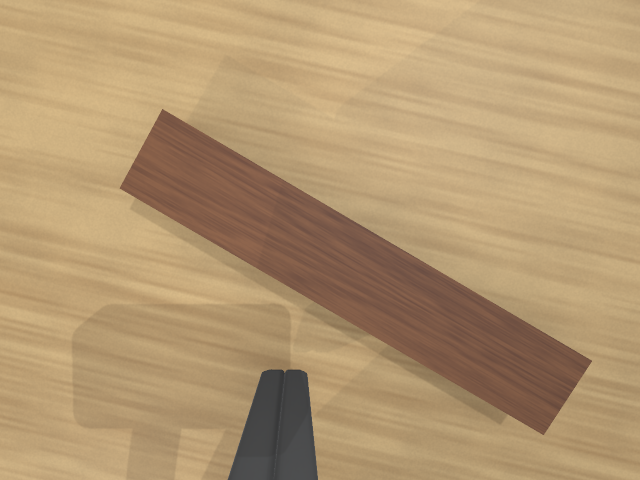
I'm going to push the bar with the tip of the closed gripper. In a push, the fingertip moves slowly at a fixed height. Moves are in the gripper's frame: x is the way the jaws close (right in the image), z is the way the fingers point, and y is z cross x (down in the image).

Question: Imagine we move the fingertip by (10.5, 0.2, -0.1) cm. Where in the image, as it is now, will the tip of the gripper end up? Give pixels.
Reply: (630, 386)

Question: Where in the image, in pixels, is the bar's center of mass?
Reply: (353, 270)

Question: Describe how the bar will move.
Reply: It slides, and turns counterclockwise by about 10° (seen from above).
